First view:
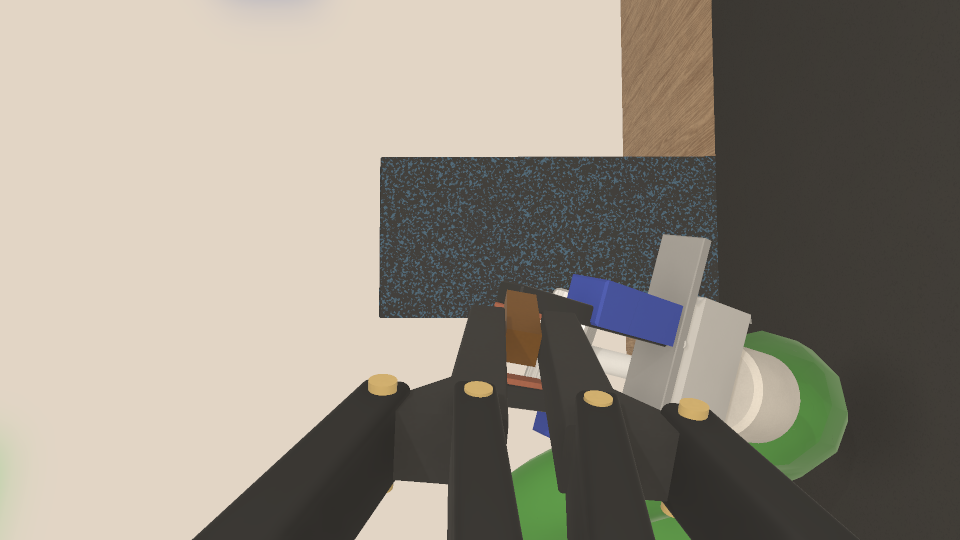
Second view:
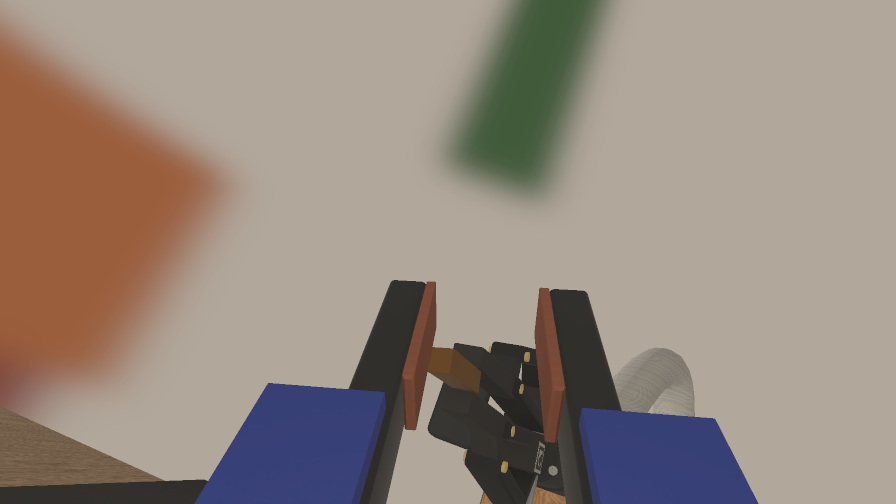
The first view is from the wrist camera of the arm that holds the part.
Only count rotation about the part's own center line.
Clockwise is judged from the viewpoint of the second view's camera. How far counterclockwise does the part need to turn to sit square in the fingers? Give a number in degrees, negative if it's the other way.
-6
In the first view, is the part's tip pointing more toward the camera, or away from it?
Away
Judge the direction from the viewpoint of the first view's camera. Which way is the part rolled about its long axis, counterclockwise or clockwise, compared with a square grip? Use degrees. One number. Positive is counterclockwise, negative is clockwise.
-6
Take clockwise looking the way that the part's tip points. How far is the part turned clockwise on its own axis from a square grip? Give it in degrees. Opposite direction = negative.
6
